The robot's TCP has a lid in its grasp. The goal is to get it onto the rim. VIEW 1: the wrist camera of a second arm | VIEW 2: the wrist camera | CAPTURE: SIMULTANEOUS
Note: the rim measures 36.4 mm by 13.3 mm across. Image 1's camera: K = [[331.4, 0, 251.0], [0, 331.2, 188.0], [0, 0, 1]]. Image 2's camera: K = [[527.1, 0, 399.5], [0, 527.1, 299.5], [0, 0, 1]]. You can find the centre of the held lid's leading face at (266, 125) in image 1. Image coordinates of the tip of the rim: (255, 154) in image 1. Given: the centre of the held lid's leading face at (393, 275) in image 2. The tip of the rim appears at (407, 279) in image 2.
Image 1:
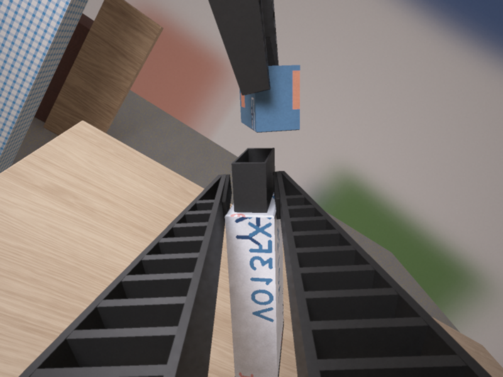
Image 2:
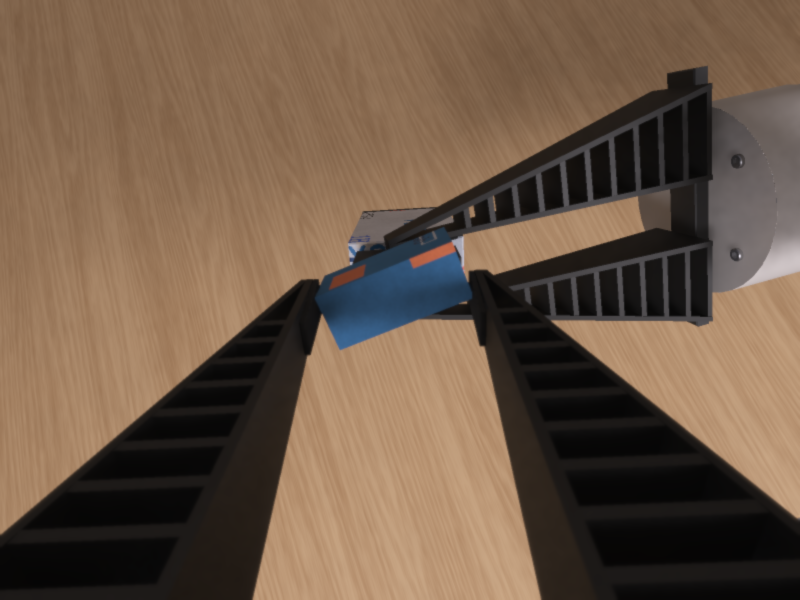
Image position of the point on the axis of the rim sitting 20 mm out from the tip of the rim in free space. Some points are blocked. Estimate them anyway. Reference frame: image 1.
(253, 107)
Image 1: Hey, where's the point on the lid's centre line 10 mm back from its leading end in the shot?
(266, 102)
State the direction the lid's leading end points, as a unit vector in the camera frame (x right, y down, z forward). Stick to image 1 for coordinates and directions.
[0.04, 0.96, 0.29]
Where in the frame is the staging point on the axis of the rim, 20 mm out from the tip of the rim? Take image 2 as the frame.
(408, 297)
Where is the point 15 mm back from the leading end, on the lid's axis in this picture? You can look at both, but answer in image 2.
(394, 289)
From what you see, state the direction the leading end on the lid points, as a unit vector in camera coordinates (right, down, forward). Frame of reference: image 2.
[-0.02, -0.30, 0.95]
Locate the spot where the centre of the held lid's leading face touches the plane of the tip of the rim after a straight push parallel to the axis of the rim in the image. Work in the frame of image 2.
(394, 266)
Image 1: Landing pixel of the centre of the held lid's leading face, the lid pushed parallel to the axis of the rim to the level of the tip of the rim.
(267, 152)
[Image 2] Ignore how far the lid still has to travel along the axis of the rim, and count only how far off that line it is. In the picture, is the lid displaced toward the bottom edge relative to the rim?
No
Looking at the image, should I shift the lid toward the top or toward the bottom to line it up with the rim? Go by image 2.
Shift it toward the bottom of the image.
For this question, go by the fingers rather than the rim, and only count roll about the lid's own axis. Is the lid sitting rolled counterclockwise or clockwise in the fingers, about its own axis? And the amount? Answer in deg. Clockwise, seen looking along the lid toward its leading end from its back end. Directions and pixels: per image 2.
counterclockwise, 19 deg
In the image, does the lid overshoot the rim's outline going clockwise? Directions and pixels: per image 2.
No.
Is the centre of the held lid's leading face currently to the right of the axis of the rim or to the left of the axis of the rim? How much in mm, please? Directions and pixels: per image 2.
left, 4.5 mm
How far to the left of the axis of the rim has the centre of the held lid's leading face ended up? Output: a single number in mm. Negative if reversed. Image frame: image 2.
4.5
